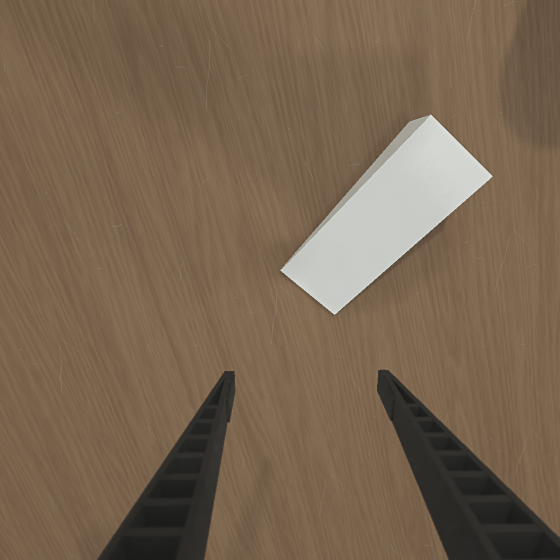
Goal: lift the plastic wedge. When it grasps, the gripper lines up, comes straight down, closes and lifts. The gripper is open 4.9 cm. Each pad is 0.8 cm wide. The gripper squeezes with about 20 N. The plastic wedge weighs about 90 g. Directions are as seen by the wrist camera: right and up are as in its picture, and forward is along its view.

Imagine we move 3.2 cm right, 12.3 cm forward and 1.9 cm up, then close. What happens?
It slips out as the fingers close.

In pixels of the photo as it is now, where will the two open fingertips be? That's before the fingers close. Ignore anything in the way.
(304, 304) and (379, 303)

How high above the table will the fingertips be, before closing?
0.2 cm

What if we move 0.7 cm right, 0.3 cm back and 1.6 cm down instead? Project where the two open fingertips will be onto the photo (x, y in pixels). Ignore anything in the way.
(253, 430) and (399, 429)

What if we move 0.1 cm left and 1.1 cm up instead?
(231, 348) and (373, 347)

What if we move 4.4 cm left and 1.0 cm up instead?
(108, 353) and (251, 352)

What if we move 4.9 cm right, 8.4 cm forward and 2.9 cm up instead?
(340, 291) and (428, 290)

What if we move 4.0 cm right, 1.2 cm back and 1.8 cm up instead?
(356, 334) and (512, 333)

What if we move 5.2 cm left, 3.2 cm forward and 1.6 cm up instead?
(120, 324) and (236, 323)

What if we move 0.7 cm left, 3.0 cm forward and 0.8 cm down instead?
(226, 381) and (342, 380)
